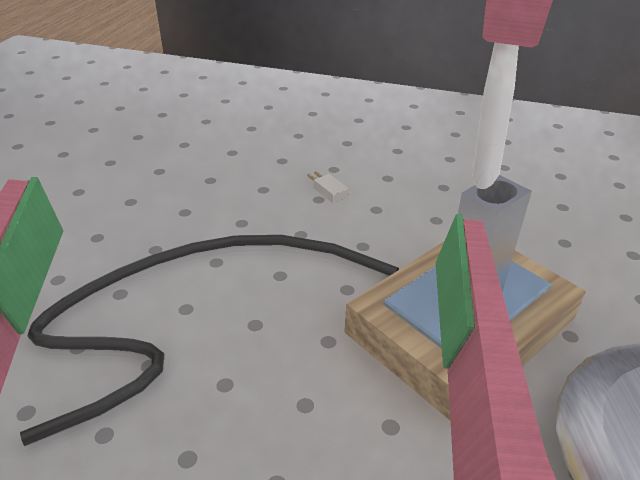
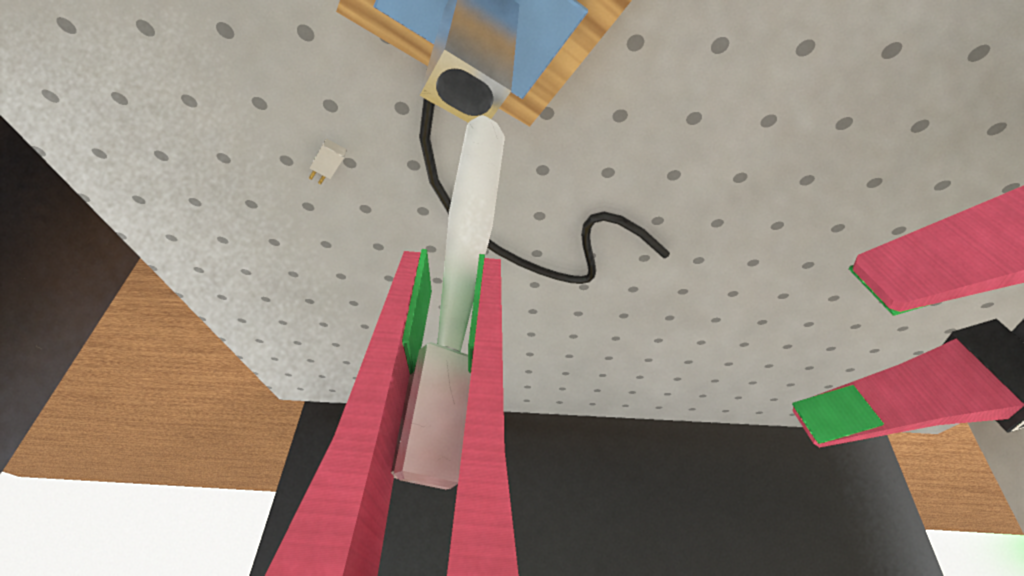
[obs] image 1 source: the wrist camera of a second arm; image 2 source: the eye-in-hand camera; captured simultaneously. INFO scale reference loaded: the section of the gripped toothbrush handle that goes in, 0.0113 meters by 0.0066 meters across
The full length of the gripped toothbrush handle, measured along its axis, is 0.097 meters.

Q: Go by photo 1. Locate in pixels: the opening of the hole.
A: [497, 191]
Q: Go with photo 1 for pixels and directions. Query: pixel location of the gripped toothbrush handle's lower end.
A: [484, 184]
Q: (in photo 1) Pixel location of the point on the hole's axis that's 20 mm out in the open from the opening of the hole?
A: [508, 143]
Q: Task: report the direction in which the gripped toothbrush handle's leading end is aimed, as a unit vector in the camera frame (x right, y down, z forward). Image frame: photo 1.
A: [0.03, 0.80, 0.59]
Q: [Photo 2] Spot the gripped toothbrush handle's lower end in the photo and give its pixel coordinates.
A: [487, 123]
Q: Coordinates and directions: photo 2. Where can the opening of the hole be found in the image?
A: [465, 93]
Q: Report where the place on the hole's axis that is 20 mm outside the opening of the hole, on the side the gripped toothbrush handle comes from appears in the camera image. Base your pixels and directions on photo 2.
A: [456, 137]
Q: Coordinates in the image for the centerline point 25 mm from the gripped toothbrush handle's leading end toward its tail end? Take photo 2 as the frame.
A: [476, 188]
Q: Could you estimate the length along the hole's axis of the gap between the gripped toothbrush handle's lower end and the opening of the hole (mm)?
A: 6.3 mm
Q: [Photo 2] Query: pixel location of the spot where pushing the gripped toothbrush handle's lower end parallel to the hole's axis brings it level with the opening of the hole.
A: [489, 110]
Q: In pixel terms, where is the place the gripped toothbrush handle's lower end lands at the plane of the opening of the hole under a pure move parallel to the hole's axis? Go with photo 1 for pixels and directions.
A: [480, 199]
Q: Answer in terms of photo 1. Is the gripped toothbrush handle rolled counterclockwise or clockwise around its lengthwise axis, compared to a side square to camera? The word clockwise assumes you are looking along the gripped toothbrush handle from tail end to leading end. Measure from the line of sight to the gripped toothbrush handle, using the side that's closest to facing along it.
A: clockwise
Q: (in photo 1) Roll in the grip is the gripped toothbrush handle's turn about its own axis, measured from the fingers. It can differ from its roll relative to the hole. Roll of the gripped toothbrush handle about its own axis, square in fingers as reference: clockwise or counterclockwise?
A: clockwise
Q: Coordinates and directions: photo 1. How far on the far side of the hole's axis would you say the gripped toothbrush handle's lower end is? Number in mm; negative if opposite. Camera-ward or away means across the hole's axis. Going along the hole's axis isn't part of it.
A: -7.0
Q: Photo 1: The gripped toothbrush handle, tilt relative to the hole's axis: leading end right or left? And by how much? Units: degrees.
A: right, 3°
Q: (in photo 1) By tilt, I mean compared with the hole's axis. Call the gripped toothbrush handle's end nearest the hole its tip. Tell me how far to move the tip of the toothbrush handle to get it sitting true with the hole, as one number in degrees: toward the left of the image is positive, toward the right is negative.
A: 3°
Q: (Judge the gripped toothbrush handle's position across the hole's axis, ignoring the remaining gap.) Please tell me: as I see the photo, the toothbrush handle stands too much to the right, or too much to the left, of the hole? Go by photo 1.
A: Too much to the left
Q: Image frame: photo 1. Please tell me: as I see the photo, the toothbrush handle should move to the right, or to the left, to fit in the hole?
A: To the right
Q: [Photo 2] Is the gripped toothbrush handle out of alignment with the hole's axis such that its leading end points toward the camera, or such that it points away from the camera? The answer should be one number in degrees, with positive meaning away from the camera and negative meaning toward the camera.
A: -3
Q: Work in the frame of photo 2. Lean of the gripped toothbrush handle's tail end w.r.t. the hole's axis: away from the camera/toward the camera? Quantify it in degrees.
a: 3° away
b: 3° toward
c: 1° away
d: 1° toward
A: a
